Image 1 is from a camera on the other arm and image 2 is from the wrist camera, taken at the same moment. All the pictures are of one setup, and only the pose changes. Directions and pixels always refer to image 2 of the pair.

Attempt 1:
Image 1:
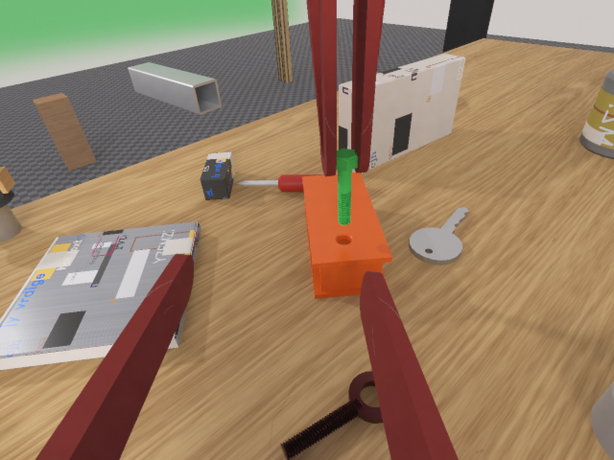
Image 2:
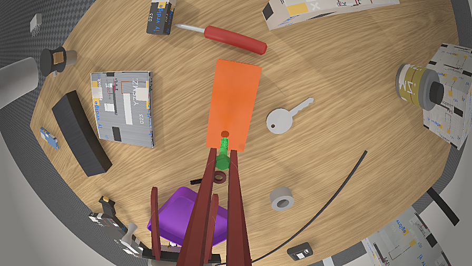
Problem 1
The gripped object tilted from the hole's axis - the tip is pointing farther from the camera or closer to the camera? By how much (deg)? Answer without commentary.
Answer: 0°
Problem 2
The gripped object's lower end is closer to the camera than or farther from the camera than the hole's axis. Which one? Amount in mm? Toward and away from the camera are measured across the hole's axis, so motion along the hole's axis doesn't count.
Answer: 0.0 mm

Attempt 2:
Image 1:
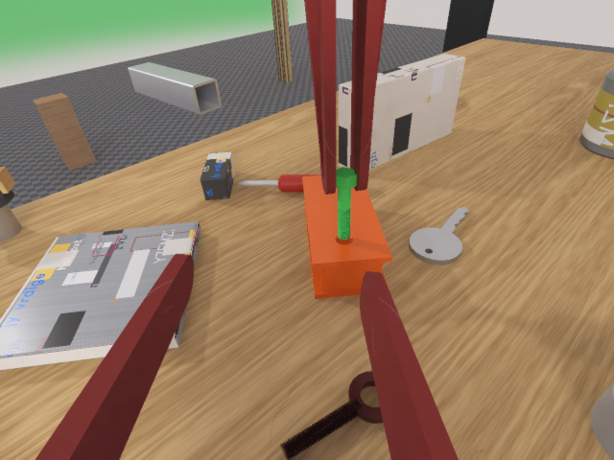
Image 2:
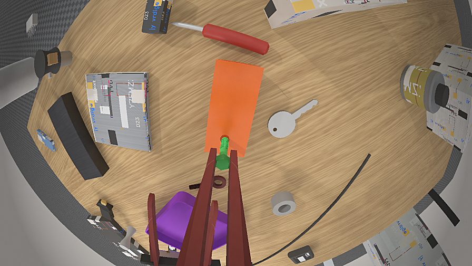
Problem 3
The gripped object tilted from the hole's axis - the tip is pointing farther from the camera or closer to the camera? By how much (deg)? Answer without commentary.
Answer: 0°
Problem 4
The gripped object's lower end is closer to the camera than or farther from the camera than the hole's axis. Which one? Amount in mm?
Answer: closer, 0.1 mm
